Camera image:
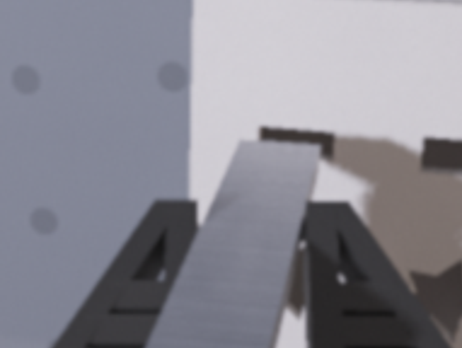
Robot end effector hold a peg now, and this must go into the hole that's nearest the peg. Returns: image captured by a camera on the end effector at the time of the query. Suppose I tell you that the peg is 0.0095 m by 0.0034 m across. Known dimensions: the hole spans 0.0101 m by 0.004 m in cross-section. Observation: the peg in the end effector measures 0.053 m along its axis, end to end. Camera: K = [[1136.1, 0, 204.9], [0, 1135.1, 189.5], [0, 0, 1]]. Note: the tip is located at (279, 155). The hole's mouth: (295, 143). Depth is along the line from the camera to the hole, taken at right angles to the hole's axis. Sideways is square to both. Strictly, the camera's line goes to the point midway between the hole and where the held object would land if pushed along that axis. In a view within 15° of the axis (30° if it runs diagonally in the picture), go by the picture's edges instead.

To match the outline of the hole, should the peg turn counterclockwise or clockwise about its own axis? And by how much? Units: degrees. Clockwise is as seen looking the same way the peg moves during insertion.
0 deg

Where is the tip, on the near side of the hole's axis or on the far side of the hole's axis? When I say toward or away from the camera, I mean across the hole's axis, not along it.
near side

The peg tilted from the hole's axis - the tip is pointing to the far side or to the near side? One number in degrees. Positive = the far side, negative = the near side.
-1

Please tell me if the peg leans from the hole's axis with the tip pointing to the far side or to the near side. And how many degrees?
near side, 1 deg
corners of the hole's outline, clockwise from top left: (258, 125), (335, 131), (333, 161), (257, 154)
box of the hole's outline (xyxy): [257, 125, 335, 161]
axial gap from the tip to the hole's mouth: 14 mm
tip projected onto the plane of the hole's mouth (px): (296, 122)
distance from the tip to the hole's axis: 3 mm
